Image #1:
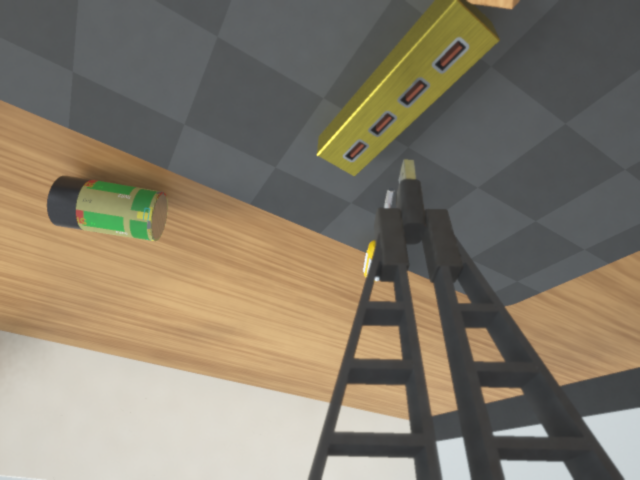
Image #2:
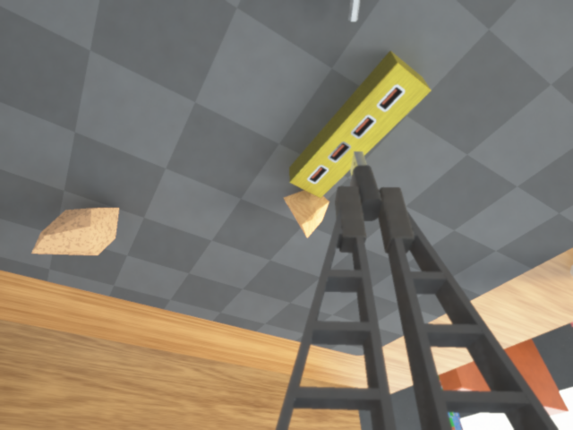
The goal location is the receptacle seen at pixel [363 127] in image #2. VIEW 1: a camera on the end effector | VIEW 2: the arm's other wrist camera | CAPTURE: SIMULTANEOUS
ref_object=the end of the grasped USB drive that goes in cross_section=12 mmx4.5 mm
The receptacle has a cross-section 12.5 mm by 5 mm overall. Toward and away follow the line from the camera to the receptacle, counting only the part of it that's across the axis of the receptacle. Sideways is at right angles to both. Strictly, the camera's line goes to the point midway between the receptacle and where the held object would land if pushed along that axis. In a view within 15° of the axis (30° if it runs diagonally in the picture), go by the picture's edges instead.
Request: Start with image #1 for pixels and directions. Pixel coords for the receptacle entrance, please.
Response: (382, 124)
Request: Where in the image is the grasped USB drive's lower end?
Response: (406, 169)
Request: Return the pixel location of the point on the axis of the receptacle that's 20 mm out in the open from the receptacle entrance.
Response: (384, 151)
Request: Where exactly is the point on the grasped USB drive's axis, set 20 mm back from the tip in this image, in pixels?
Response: (409, 204)
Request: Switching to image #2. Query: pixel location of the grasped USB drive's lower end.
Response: (356, 161)
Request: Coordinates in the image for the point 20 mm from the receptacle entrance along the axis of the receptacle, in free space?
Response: (370, 148)
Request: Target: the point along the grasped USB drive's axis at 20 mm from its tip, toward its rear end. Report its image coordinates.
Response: (363, 187)
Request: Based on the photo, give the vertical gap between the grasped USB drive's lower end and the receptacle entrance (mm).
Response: 31.3
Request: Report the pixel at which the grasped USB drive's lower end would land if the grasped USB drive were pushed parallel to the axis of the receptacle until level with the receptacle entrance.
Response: (347, 126)
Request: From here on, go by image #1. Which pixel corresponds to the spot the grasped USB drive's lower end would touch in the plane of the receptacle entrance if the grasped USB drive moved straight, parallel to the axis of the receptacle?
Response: (401, 125)
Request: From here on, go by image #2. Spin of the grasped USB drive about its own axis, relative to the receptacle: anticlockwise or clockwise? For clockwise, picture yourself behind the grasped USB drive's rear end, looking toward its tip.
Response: Anticlockwise
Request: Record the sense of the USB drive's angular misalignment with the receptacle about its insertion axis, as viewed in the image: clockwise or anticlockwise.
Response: anticlockwise
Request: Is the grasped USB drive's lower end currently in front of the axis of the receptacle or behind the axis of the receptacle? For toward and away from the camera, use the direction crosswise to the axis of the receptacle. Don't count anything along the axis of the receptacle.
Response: In front
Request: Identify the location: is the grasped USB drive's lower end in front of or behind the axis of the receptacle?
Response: In front
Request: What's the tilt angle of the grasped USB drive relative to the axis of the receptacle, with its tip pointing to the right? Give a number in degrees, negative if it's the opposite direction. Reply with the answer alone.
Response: -1
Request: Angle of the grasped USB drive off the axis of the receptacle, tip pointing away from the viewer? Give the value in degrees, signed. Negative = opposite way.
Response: 1
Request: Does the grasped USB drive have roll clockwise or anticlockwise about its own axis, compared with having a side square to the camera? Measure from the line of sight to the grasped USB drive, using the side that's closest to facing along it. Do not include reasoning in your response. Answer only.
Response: Clockwise
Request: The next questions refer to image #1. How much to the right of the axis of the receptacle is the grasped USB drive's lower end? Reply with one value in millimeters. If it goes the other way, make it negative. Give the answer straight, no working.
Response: 8.8
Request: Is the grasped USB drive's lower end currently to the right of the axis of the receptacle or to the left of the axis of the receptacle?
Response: Right
